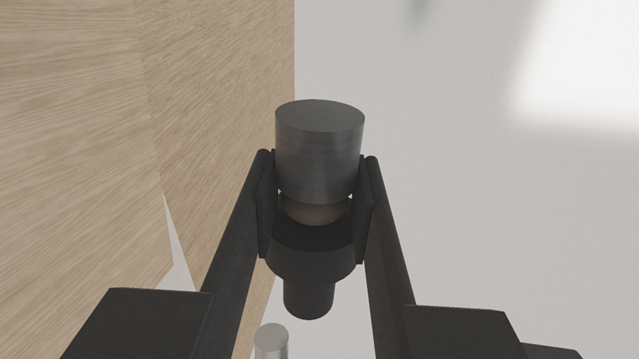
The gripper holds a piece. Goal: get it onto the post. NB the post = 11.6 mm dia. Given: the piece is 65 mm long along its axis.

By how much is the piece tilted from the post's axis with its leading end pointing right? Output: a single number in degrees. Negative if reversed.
0
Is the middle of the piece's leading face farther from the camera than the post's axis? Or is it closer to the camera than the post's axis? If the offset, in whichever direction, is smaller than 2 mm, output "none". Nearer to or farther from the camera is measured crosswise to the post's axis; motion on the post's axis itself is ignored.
farther
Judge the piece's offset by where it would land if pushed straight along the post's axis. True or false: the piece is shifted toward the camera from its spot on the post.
False
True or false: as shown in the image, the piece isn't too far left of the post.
True
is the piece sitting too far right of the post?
yes
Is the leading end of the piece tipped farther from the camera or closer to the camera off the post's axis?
farther
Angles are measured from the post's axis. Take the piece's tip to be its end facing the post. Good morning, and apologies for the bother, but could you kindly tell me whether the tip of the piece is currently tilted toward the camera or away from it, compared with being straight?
Away
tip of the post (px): (271, 336)
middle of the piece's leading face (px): (308, 298)
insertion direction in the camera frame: [-0.05, 0.92, 0.40]
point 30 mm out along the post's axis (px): (271, 264)
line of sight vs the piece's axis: 38 degrees
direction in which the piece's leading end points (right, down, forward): [-0.06, 0.85, 0.53]
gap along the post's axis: 13.1 mm
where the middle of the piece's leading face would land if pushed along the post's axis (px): (306, 327)
